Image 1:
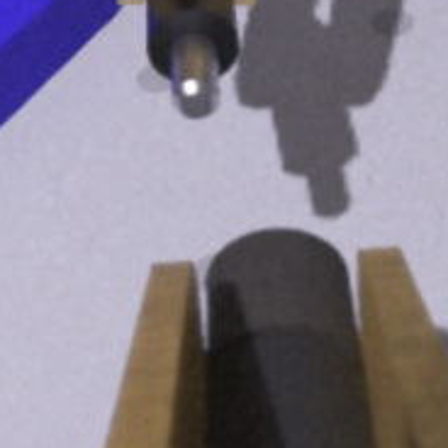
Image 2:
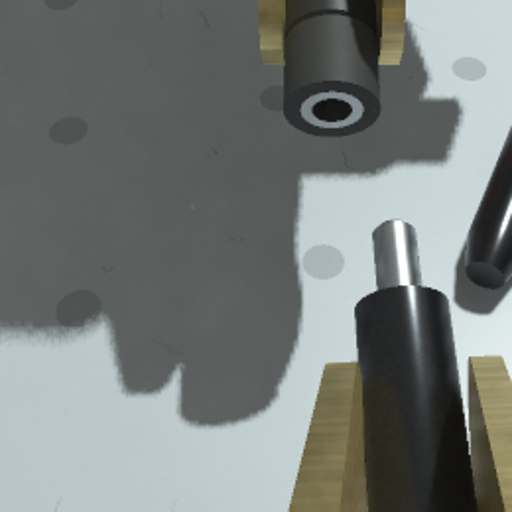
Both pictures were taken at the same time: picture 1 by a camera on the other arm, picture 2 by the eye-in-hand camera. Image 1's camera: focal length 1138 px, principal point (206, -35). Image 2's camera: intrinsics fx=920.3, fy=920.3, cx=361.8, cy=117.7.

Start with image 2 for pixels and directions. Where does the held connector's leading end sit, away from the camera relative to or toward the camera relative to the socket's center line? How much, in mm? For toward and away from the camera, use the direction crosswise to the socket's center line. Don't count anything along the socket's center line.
Toward, 5.4 mm
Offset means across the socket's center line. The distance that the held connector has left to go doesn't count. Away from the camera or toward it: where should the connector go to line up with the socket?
Away from it
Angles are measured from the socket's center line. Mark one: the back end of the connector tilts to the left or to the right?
right
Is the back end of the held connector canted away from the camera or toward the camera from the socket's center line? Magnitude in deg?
Toward, 2.9 degrees
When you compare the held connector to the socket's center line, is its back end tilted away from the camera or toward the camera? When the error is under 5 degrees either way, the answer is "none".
none
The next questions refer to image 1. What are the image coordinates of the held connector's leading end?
(196, 105)
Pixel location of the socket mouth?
(277, 282)
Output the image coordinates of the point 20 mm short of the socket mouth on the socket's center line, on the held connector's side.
(267, 153)
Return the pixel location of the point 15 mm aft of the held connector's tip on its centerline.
(191, 29)
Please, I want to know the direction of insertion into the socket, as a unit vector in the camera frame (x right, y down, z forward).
[0.00, 0.48, -0.88]
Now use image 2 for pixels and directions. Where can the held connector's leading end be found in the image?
(393, 227)
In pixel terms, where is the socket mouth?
(332, 110)
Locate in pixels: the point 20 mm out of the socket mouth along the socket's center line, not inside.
(333, 234)
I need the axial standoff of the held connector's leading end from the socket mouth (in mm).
22.1 mm
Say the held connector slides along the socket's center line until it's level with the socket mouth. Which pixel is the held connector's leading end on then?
(385, 86)
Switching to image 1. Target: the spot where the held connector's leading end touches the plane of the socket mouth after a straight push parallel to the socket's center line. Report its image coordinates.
(195, 243)
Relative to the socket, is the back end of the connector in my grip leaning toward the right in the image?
No
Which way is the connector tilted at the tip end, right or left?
Right
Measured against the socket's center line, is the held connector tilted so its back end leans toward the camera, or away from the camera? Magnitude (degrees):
Toward, 2.9 degrees
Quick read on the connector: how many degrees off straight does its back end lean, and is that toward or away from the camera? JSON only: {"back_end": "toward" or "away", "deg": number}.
{"back_end": "toward", "deg": 2.9}
